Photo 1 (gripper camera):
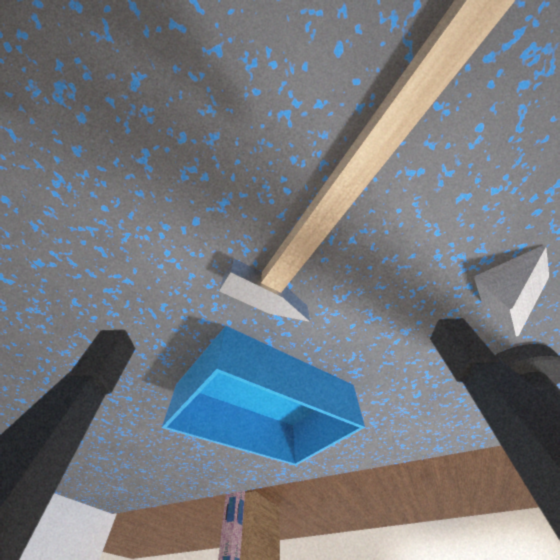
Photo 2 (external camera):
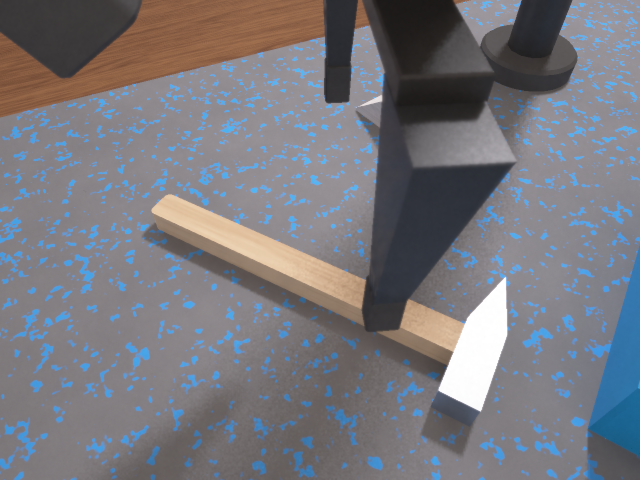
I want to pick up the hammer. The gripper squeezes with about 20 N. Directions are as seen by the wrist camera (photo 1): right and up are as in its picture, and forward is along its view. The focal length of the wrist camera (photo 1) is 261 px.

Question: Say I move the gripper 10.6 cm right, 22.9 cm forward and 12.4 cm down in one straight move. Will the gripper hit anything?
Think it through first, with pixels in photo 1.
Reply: Path of the gripper's tip: [282, 334] to [366, 396]
Height above the table: 13.3 cm to 2.0 cm
After 21.2 cm, a finger hits the tray at [297, 400].
Answer: Yes.
